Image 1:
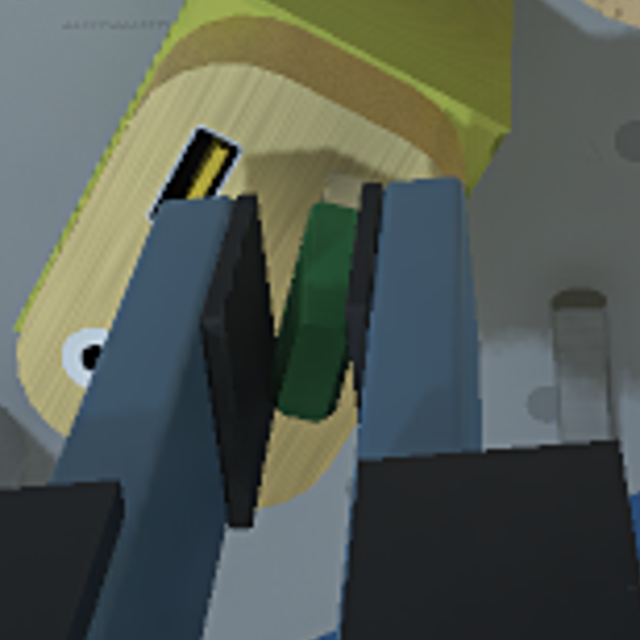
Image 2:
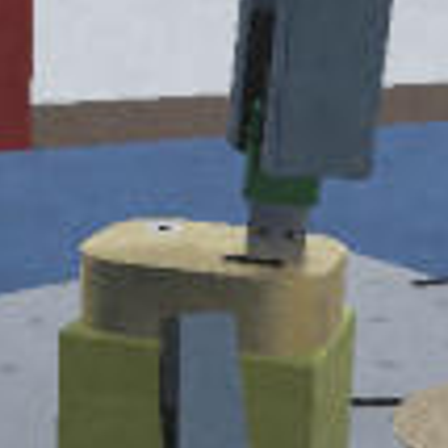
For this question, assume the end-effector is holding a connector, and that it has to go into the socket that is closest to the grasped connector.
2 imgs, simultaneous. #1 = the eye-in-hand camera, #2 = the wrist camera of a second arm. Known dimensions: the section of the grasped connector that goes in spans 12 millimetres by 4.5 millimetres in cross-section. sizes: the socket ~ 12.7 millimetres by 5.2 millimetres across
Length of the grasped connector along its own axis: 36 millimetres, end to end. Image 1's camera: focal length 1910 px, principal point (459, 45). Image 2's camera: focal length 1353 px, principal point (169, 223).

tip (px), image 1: (336, 223)
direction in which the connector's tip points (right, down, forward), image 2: [-0.09, 0.96, 0.26]
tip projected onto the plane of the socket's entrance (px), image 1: (336, 221)
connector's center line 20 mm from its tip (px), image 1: (323, 301)
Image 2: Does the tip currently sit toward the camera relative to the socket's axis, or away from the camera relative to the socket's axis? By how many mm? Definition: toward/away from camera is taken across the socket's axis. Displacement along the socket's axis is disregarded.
1.2 mm away
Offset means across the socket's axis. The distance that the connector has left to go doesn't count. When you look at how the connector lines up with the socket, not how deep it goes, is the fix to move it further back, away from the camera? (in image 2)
No
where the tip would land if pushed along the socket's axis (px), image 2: (273, 260)
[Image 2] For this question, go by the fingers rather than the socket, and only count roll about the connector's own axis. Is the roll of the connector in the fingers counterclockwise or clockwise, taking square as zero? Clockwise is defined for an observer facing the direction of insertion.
clockwise
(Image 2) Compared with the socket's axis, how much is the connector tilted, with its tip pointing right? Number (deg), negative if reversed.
-3
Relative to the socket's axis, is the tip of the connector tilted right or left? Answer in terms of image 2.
left
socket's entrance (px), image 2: (252, 261)
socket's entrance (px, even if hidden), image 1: (338, 256)
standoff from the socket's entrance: 0.5 mm
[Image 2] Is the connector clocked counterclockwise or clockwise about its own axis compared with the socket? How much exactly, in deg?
14 deg counterclockwise
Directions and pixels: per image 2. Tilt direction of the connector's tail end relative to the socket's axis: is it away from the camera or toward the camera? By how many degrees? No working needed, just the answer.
1 deg toward
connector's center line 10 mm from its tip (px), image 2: (278, 210)
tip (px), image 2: (273, 258)
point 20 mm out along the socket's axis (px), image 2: (256, 164)
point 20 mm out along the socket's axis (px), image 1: (320, 346)
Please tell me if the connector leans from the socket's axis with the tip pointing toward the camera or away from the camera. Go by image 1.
away
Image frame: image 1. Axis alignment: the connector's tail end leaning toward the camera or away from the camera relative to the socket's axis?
toward
